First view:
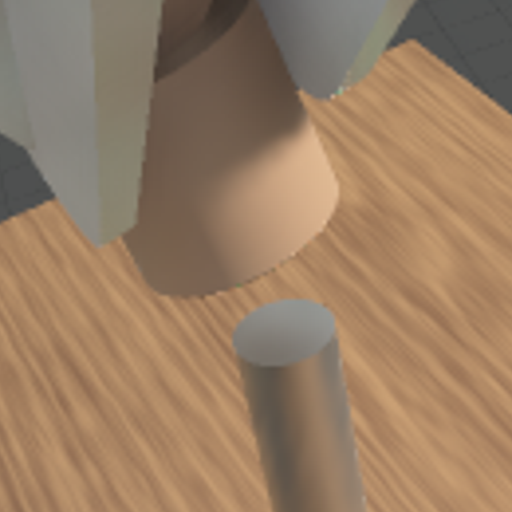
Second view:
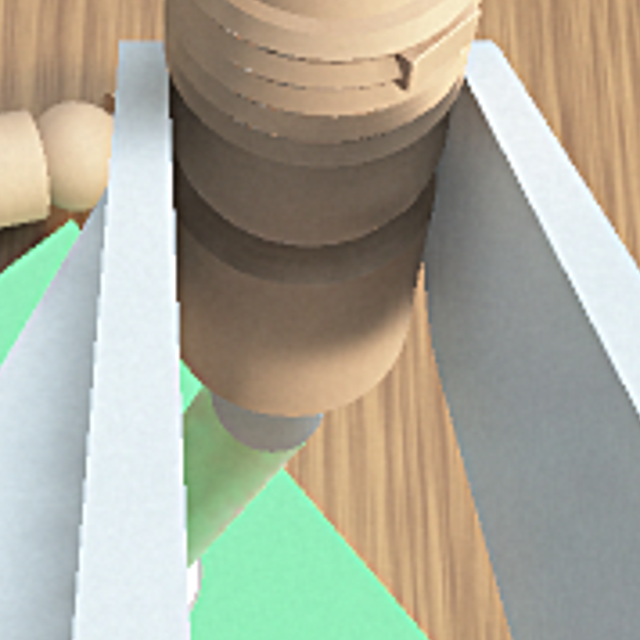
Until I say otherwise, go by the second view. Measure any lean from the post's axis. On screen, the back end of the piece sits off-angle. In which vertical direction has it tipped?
Up

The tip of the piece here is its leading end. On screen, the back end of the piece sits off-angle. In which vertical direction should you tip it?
Down

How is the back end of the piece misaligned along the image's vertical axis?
Tilted up

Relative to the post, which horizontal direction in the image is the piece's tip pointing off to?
Right

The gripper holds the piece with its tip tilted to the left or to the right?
The tip is tilted to the right.

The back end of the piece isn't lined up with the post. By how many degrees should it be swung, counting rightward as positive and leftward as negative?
+9°

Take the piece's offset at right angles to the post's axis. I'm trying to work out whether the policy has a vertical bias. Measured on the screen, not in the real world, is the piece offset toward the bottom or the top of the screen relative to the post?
Top

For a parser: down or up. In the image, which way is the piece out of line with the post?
up

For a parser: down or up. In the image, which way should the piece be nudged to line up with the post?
down
